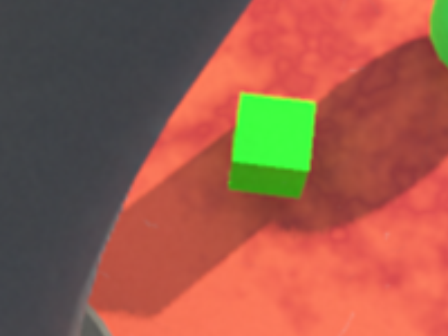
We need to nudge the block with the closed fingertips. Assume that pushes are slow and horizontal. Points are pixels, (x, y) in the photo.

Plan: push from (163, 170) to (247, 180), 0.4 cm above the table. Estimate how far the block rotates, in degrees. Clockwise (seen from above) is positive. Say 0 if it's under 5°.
-40
